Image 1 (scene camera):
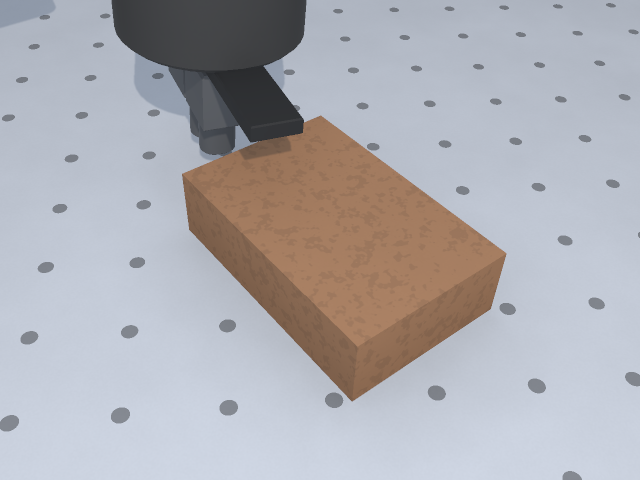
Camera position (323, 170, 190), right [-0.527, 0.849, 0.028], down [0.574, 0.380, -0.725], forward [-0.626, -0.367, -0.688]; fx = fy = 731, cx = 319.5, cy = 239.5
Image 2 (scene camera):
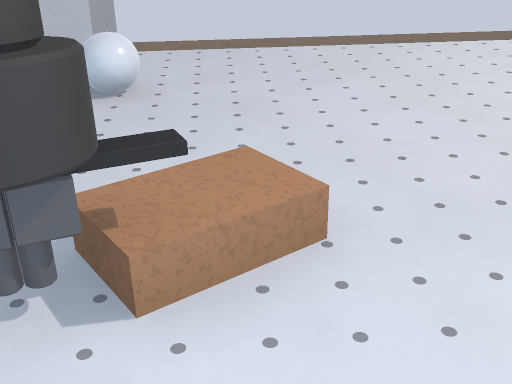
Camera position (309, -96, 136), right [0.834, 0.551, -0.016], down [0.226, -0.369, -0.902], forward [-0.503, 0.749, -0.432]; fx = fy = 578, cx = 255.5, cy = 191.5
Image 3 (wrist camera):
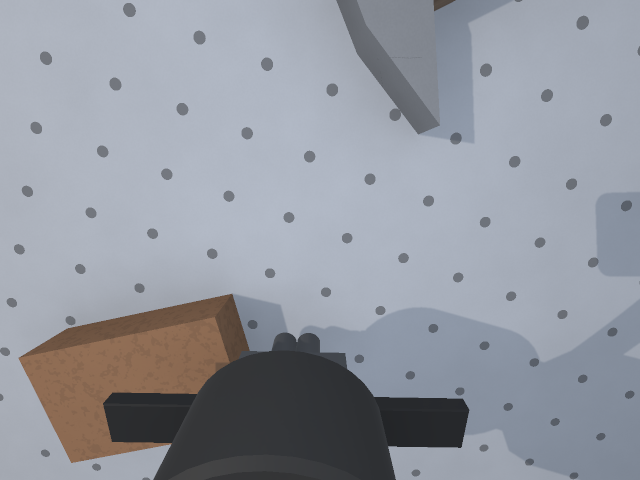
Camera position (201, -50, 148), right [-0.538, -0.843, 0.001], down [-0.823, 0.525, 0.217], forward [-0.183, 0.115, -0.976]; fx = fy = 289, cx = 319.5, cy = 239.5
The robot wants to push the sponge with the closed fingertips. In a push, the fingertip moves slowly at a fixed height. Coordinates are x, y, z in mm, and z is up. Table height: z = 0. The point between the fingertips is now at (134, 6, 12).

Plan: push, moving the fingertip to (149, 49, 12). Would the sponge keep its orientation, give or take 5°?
Yes.
